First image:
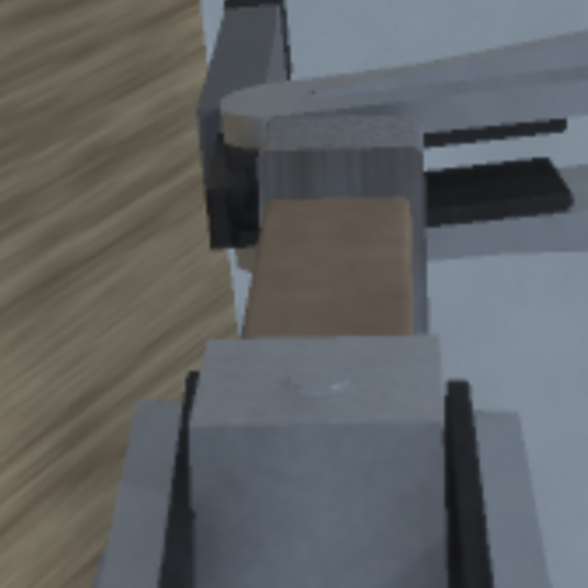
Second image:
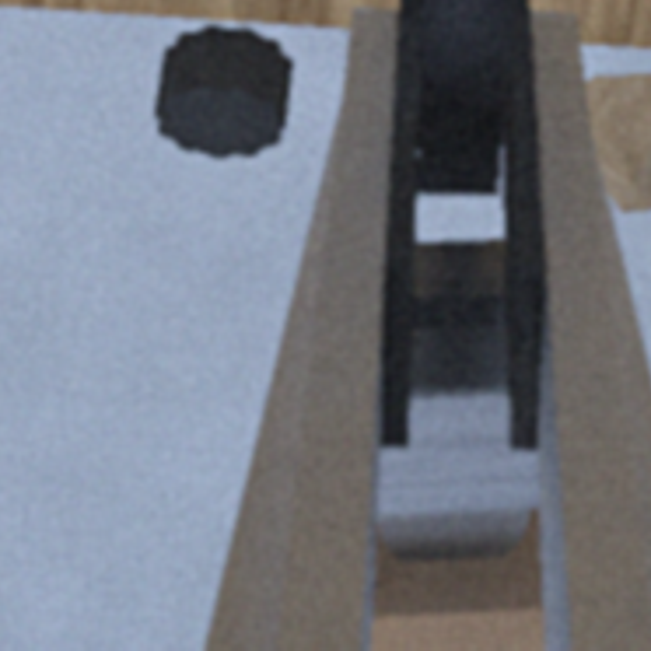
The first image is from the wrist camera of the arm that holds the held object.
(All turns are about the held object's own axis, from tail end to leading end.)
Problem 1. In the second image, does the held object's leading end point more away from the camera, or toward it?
Toward

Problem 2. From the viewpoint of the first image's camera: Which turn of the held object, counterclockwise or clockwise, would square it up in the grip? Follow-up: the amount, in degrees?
Clockwise, 4.0°
